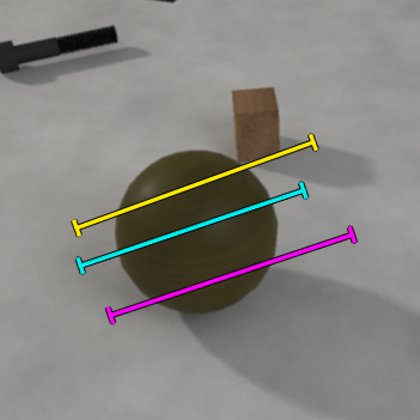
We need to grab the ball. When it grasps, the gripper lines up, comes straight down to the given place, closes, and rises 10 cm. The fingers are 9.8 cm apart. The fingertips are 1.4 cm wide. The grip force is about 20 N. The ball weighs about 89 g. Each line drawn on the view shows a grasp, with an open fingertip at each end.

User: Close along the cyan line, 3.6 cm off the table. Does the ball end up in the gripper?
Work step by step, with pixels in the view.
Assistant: Open fingertips: (80, 265) and (303, 190)
Way in: clear.
The fingers overlap it by 2.9 cm from their tips.
Width at the pads: 6.4 cm
Once gripped, the pads press on it about 10° from head-on.
Weight: about 89 g
Center of mass: (196, 231), 0.1 cm horizontally from the middle of where it's gripped
The pads can hold that.
Answer: Yes
